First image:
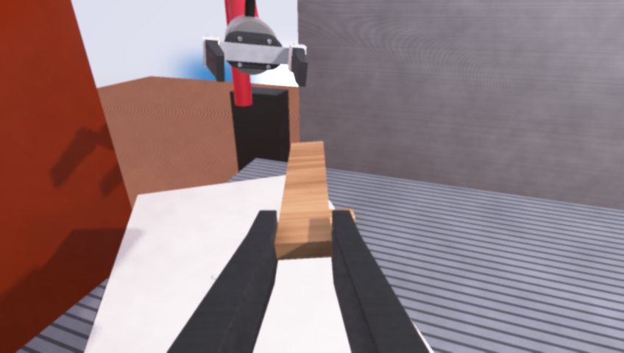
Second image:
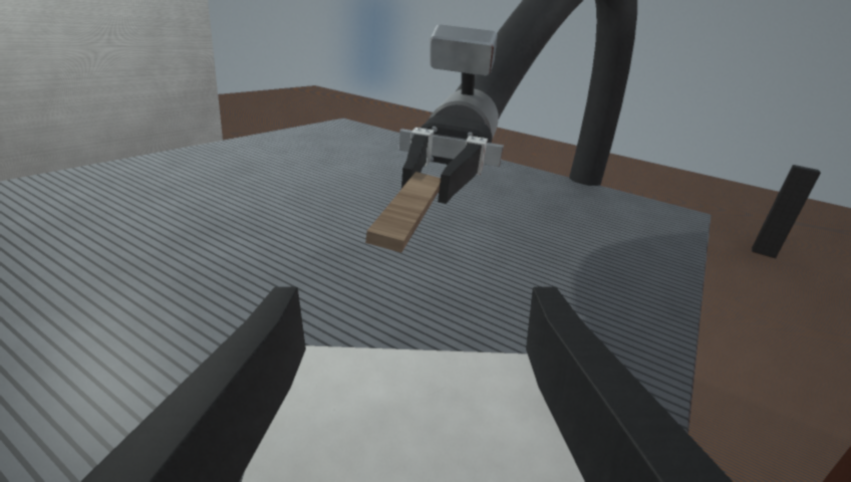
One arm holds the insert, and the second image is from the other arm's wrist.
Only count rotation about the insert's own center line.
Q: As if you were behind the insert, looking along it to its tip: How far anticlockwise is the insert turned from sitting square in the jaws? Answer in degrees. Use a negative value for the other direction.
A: 4
